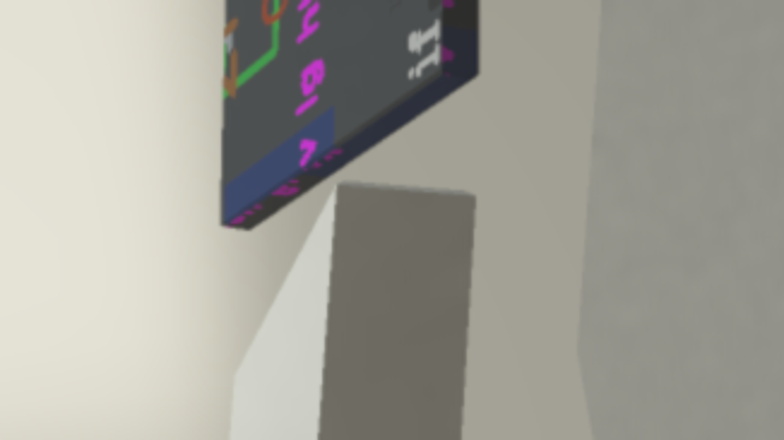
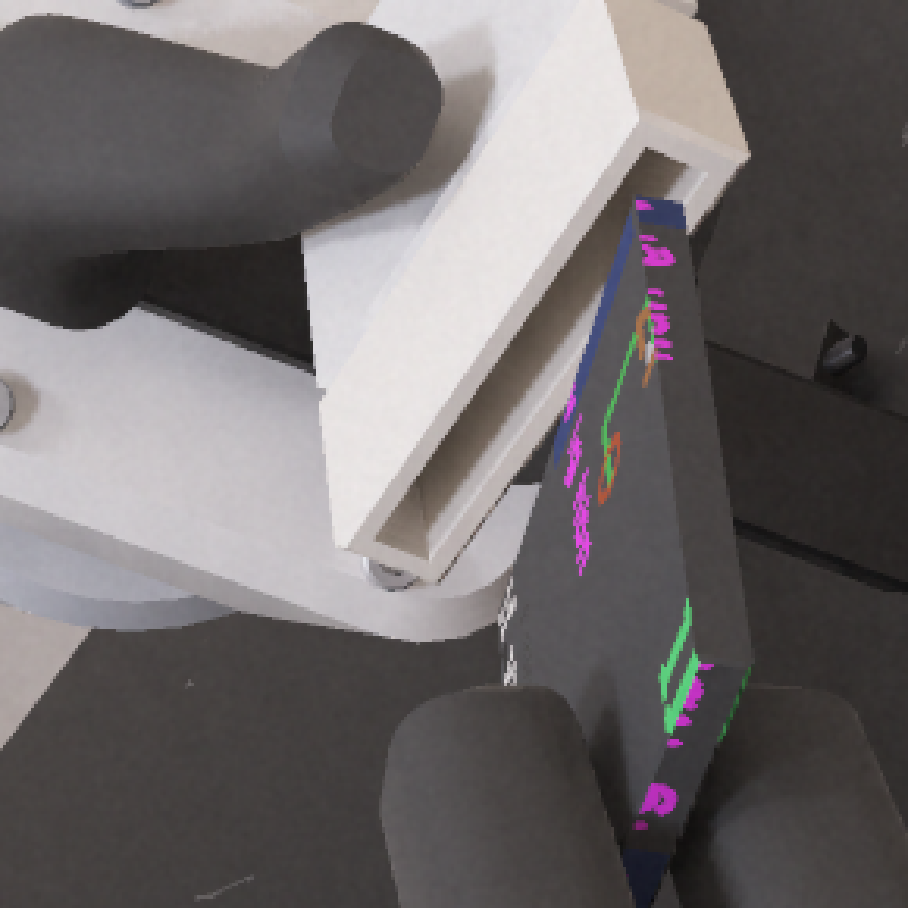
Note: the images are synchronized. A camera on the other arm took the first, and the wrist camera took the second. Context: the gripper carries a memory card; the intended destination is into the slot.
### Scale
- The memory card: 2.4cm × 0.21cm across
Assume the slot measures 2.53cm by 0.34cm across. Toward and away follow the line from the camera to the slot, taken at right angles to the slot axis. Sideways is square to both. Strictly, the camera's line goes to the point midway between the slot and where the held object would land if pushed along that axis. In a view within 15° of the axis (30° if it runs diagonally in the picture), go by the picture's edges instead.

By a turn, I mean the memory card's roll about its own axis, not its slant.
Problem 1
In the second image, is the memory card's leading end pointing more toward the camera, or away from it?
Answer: Away
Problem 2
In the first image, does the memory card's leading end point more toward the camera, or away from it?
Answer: Toward
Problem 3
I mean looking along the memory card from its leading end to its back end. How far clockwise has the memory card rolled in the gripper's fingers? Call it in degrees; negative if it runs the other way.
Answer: -5
